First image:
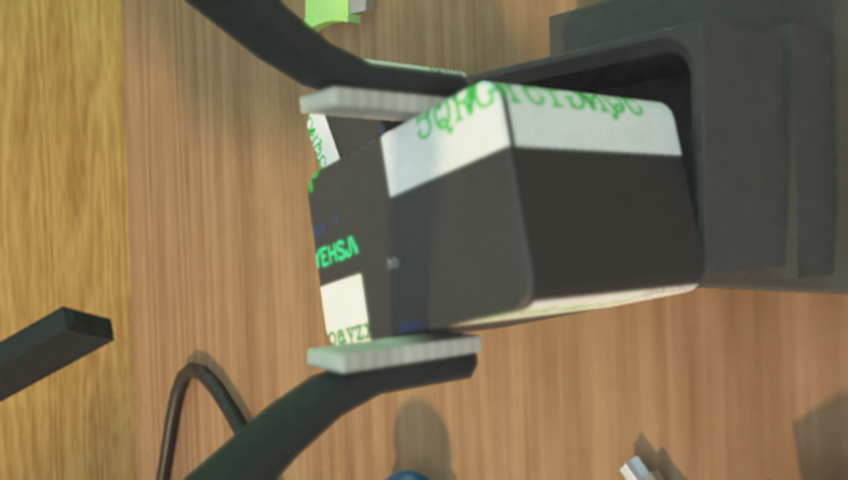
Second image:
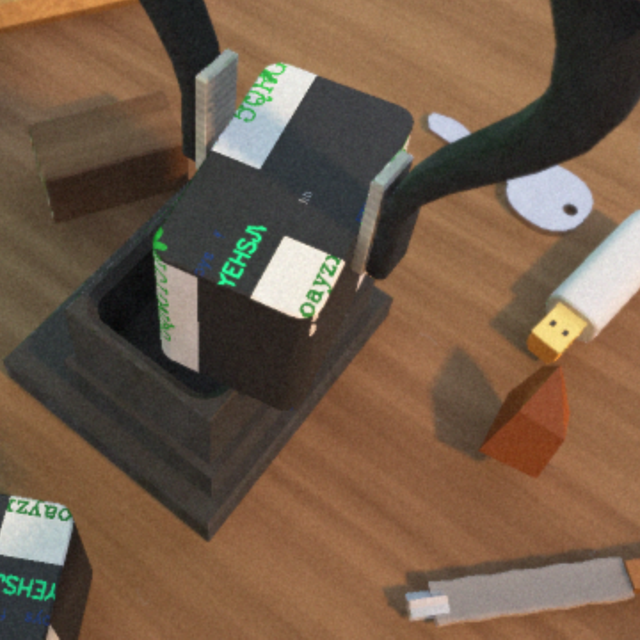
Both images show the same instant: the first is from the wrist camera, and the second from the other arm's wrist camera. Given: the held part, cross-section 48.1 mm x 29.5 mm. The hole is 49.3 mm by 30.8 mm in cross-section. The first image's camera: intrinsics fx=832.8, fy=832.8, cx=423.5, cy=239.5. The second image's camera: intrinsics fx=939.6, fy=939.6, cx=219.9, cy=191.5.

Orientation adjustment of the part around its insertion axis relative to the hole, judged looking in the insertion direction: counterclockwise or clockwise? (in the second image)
clockwise
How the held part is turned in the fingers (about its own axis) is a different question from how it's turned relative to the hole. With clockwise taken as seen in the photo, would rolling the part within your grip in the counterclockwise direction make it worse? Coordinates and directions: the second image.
Yes
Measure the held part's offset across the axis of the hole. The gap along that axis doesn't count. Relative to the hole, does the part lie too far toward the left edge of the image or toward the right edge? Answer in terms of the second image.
It lies too far toward the right edge.
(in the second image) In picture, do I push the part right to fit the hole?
No
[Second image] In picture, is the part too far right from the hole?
Yes
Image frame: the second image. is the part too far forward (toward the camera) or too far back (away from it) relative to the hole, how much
too far forward, 4.2 mm
